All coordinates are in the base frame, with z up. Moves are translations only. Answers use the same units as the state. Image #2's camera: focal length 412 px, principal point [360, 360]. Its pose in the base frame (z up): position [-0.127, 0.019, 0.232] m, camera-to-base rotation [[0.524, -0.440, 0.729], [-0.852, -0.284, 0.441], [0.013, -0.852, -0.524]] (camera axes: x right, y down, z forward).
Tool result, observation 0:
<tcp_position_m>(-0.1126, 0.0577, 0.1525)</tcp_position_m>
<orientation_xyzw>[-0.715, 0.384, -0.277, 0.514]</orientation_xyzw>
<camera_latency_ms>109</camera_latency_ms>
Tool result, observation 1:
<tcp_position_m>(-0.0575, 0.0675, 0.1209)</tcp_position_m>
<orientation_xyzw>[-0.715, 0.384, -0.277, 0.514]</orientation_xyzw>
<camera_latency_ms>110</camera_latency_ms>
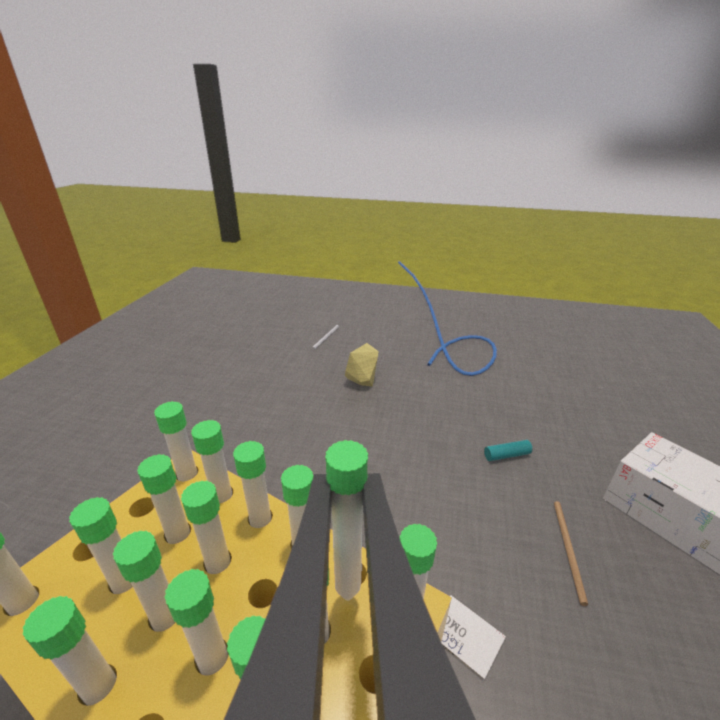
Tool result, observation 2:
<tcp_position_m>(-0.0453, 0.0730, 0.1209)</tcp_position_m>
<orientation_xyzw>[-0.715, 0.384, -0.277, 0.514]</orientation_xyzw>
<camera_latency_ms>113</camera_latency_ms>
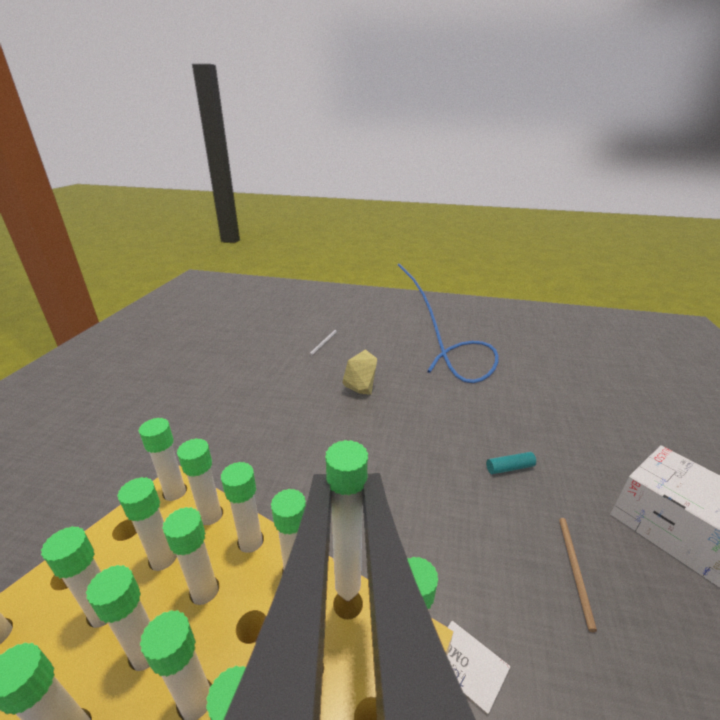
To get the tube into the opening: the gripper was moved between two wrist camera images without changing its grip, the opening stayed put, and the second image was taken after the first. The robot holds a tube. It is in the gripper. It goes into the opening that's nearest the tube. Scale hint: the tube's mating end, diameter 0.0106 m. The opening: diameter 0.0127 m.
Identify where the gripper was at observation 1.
(-0.0575, 0.0675, 0.1209)

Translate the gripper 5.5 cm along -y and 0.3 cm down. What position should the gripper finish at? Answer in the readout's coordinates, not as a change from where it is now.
(-0.0453, 0.0180, 0.1179)
